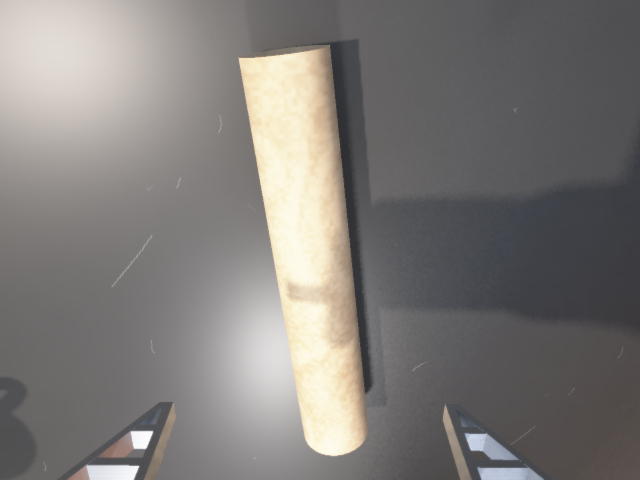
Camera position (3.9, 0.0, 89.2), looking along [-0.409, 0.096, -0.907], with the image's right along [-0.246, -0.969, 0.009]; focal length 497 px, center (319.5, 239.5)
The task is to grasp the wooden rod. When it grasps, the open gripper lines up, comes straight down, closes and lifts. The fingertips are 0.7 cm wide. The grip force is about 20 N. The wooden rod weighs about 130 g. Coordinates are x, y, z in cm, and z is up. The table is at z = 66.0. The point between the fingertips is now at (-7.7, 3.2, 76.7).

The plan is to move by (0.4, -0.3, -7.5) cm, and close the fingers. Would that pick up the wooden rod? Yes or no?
No

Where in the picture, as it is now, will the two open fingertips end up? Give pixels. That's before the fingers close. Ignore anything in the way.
(219, 284) and (411, 286)

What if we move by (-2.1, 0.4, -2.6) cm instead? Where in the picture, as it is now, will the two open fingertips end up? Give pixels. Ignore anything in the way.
(202, 402) and (426, 403)

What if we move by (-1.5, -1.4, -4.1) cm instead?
(245, 356) and (460, 358)

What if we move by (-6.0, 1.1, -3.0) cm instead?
(218, 467) and (421, 468)
